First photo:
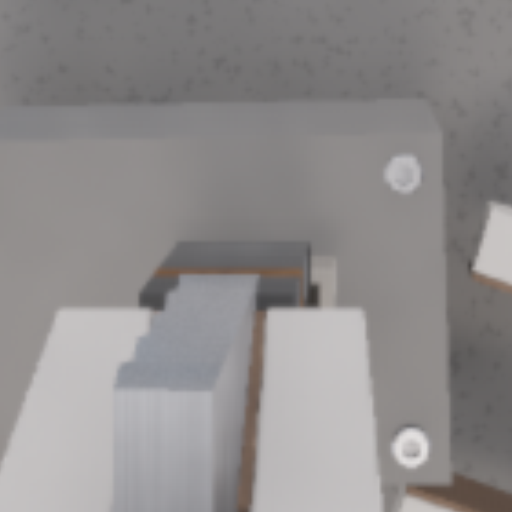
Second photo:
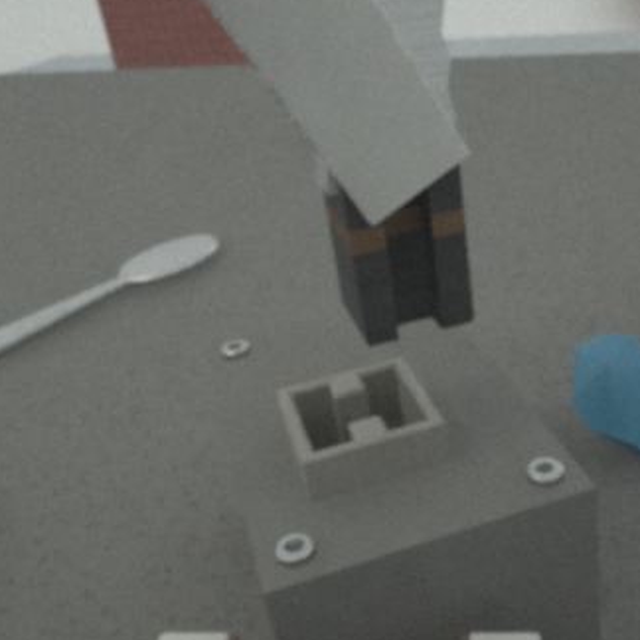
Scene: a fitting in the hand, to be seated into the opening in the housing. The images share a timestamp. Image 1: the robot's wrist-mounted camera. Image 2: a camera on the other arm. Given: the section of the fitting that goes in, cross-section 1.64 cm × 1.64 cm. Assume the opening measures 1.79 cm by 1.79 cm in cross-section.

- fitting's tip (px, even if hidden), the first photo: [244, 307]
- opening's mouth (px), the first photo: [255, 353]
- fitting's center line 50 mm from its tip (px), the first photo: [174, 476]
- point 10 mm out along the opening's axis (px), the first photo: [248, 379]
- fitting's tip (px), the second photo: [406, 314]
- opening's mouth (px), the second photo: [356, 404]
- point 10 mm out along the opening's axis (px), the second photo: [346, 349]
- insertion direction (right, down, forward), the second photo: [0.11, 0.87, 0.47]
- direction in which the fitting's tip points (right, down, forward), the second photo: [0.11, 0.89, 0.45]
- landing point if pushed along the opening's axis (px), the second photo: [416, 387]
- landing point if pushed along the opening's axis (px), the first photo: [253, 278]
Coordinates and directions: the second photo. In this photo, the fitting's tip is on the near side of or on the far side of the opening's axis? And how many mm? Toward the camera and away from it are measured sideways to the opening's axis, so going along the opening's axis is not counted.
far side, 2.0 mm
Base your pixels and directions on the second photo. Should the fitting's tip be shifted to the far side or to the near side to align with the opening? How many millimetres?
near side, 2.0 mm
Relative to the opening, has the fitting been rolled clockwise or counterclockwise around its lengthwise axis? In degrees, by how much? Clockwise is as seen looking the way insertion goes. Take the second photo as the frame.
clockwise, 1°
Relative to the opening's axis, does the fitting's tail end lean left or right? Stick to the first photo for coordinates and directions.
left
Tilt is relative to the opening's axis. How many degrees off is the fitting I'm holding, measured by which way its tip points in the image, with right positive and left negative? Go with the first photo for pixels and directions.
2°
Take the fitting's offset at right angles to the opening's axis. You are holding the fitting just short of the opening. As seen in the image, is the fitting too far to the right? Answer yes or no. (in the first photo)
No
